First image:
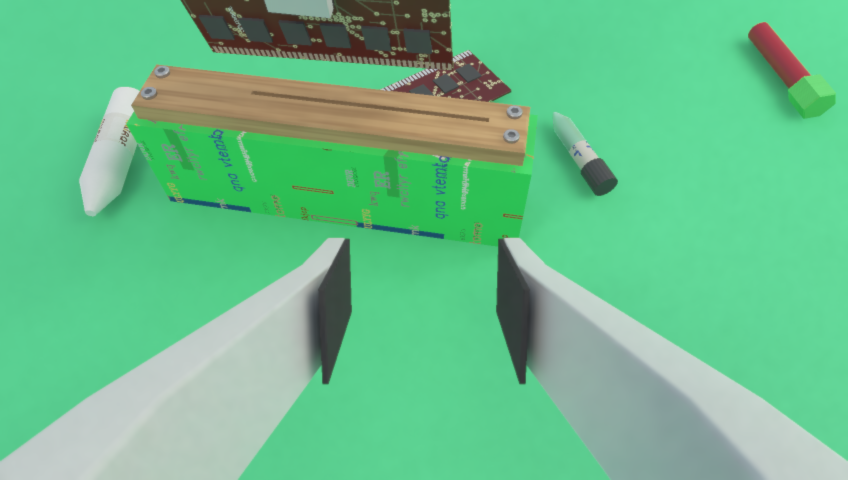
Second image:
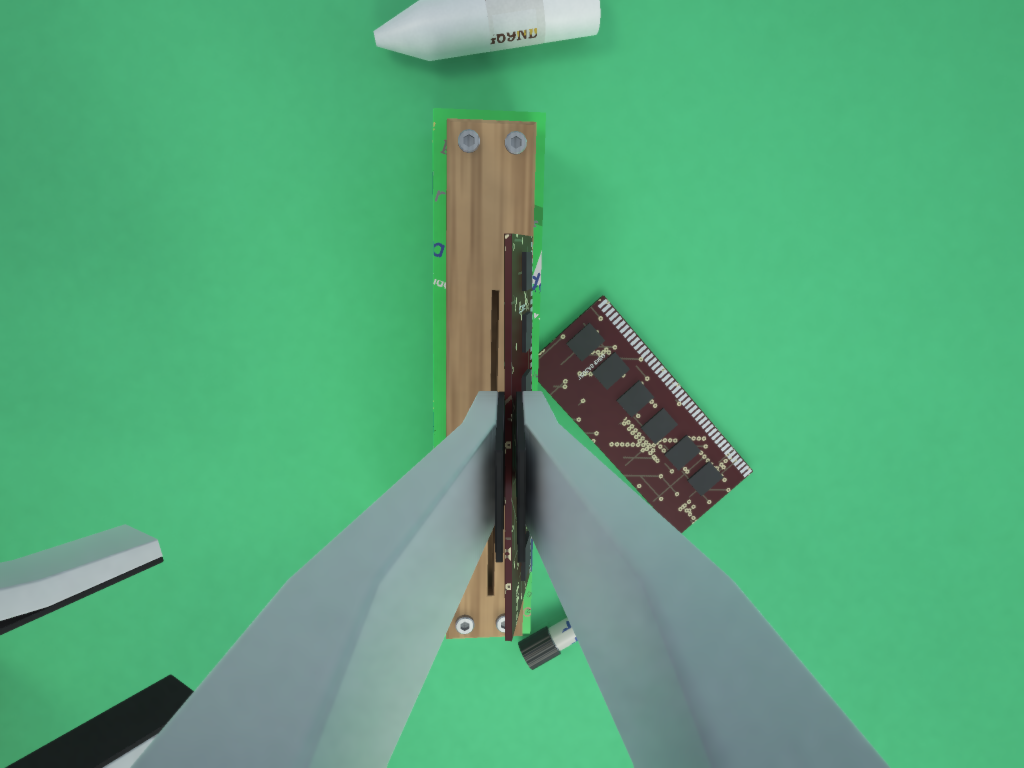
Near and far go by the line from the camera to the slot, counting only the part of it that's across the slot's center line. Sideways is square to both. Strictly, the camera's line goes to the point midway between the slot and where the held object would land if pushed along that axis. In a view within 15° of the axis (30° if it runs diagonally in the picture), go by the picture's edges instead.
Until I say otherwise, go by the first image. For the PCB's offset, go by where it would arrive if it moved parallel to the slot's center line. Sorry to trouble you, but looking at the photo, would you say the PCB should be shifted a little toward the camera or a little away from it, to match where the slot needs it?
toward
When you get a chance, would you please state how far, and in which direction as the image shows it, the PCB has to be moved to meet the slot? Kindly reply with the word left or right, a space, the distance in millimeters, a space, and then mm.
right 11 mm
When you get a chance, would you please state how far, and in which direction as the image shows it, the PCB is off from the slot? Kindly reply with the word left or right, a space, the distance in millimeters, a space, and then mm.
left 11 mm
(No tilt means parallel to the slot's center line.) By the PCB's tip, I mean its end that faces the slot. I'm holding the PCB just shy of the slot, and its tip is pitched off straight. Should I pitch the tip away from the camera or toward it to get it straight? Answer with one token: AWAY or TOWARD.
TOWARD
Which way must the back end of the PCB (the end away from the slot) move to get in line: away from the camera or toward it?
Away from the camera
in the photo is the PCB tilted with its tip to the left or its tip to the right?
right
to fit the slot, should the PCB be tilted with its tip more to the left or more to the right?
left
